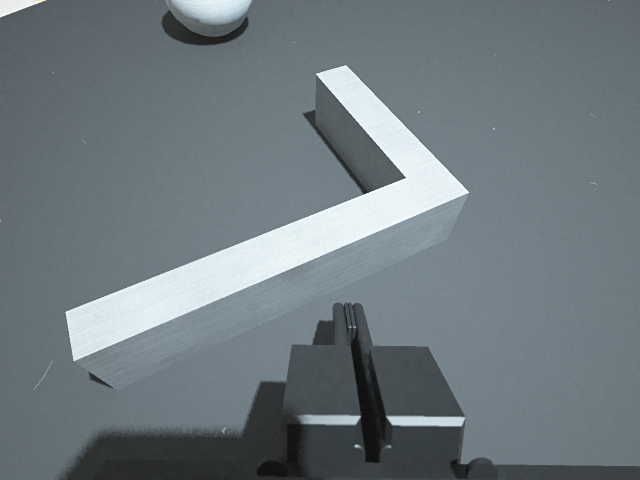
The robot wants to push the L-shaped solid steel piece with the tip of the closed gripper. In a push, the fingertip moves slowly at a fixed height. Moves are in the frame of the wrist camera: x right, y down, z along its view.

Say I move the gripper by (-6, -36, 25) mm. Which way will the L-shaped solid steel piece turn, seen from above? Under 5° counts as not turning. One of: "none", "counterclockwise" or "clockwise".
none

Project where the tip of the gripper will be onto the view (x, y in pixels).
(326, 229)

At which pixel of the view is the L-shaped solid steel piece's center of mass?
(323, 216)
